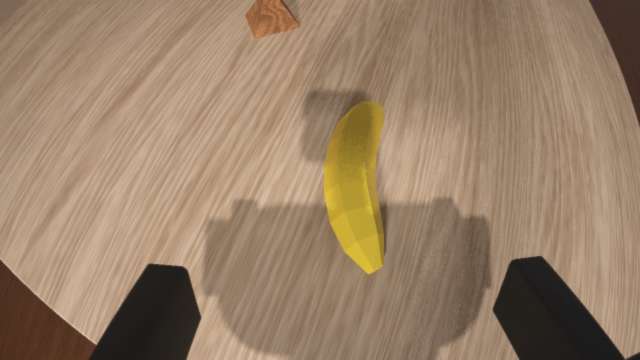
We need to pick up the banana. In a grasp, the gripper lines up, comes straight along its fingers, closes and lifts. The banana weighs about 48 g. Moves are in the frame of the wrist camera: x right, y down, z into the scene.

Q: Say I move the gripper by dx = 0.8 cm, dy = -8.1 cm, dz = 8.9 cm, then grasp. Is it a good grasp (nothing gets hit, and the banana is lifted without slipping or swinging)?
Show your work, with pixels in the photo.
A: Open fingertips: (268, 93) and (431, 95)
Their height above the table: 4.5 cm
Way in: clear.
Between the pads: nothing. They close 1.4 cm to the side of it.
Answer: No
